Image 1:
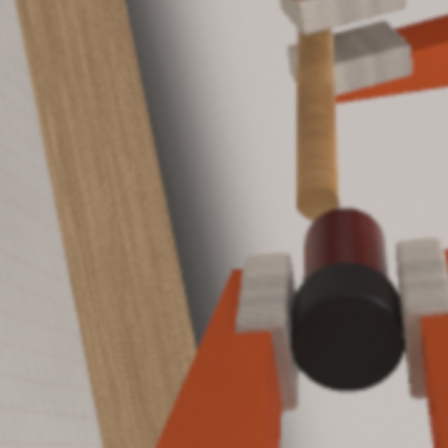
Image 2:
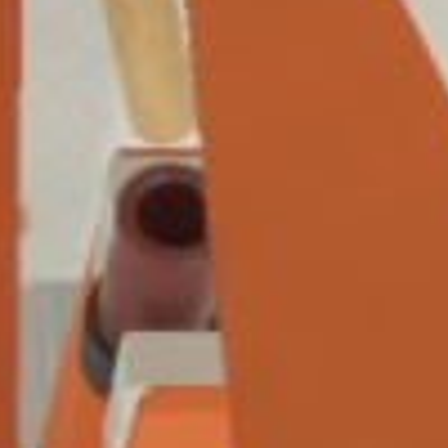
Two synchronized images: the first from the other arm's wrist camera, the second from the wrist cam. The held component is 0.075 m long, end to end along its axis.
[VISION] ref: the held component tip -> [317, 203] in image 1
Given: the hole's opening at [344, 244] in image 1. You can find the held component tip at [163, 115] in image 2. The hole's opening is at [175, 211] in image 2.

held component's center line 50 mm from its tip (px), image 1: [315, 60]
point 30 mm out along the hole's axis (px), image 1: [342, 177]
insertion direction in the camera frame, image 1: [0.01, 0.52, -0.86]
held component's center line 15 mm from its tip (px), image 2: [147, 37]
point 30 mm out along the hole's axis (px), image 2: [209, 55]
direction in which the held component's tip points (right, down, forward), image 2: [0.13, 0.63, 0.77]
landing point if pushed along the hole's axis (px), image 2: [151, 178]
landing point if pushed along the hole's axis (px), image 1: [317, 233]
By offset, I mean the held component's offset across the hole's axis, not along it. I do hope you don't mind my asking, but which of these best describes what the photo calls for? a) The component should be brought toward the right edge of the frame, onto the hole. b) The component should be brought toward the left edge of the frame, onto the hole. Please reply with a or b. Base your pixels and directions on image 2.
a
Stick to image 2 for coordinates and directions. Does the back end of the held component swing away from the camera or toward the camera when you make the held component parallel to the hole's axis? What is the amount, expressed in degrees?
away, 4°
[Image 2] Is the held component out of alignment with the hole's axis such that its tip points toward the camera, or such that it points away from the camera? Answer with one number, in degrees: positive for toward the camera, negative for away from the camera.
-4
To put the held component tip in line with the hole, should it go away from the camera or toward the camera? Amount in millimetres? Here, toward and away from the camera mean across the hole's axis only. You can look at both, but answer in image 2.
toward, 3.6 mm
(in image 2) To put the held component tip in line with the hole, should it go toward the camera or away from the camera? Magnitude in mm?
toward, 3.6 mm
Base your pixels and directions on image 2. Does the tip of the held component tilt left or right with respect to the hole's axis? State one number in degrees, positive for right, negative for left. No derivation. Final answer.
12
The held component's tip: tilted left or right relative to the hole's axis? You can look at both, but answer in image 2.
right
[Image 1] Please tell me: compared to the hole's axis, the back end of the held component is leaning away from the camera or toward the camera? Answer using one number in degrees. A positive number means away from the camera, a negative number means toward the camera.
-13
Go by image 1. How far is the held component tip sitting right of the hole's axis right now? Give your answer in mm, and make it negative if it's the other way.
-4.6
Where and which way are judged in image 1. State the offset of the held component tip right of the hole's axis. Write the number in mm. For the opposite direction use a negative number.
-4.6
